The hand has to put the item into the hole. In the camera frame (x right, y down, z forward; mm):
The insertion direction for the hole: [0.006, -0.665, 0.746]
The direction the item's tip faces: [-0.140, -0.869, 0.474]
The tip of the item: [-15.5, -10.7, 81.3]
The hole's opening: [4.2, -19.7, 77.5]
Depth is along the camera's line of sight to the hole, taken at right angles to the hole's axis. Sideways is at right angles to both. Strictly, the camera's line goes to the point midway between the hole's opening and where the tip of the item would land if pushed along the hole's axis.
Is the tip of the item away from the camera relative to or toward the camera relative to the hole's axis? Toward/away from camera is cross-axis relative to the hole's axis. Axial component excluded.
away
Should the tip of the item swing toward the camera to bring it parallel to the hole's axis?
no
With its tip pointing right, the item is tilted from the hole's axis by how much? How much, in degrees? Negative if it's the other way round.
-11.1
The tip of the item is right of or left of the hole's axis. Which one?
left
